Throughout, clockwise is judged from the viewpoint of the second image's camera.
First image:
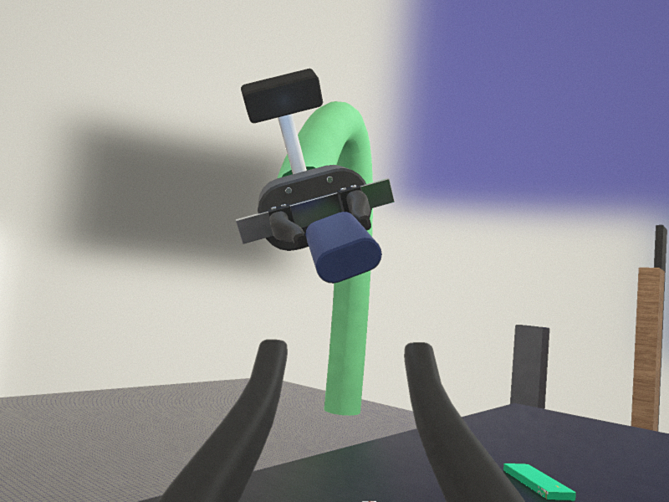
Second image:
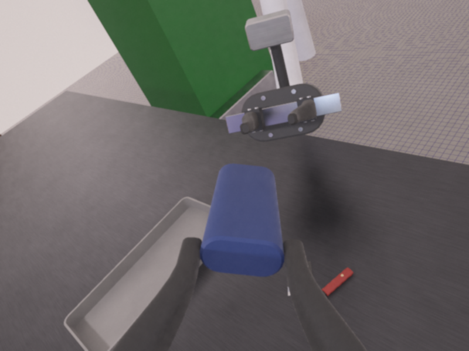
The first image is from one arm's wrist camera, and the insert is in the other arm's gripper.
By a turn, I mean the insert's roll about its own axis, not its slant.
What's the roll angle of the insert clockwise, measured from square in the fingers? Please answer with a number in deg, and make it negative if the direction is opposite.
5
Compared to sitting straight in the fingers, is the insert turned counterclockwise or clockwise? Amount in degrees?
Clockwise, 5°
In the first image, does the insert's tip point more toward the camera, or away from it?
Toward
